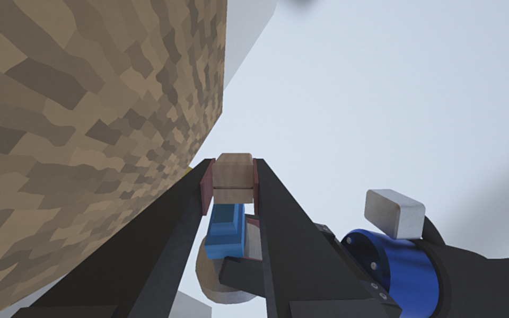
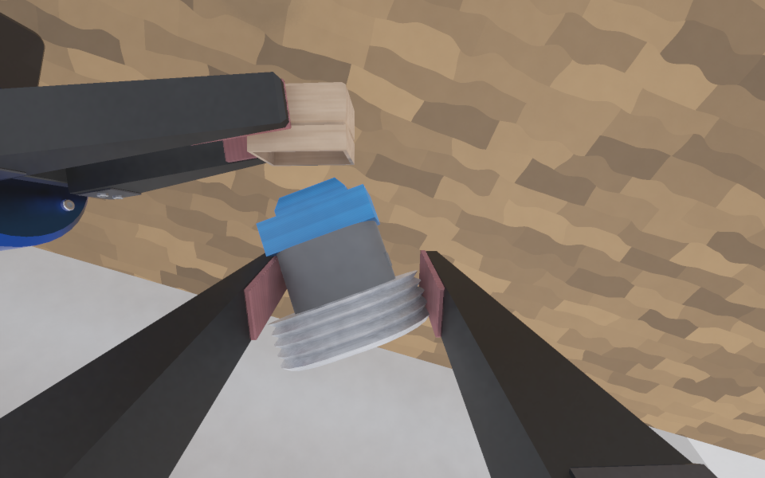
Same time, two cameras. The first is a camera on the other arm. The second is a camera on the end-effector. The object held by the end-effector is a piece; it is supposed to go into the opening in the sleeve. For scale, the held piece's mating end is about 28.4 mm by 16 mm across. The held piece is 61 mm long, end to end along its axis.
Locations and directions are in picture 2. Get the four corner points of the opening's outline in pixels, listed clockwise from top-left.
(252, 152), (342, 150), (350, 164), (274, 165)
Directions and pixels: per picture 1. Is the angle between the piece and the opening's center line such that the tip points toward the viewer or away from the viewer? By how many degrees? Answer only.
Toward, 19 degrees
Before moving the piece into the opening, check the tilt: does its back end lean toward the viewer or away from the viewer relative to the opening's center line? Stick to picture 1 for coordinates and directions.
Away
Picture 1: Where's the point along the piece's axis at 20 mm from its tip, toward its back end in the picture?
(228, 230)
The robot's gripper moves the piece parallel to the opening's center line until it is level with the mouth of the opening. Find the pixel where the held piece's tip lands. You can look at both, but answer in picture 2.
(311, 163)
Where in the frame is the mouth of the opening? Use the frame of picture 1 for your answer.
(235, 193)
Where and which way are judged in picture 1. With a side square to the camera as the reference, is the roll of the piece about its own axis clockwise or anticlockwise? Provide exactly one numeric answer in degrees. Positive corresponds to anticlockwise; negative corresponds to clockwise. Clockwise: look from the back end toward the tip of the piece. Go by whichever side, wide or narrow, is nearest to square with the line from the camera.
13
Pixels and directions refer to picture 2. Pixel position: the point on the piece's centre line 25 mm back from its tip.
(331, 249)
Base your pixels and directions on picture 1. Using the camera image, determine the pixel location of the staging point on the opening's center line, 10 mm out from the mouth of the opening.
(235, 207)
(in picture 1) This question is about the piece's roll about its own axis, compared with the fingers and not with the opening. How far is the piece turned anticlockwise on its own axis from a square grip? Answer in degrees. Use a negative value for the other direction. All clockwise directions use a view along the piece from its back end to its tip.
7
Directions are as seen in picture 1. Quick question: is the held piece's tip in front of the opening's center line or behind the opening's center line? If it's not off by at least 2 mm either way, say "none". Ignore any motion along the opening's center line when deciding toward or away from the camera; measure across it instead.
none
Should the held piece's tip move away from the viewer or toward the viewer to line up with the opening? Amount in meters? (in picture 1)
Toward, 0.001 m
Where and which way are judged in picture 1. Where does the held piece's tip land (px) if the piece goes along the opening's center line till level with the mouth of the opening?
(224, 193)
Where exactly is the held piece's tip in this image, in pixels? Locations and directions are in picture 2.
(311, 191)
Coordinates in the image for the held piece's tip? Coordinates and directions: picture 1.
(224, 209)
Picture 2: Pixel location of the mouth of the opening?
(305, 158)
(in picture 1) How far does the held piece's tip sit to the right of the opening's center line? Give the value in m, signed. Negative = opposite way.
-0.007
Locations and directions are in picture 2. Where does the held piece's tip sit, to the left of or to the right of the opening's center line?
Right
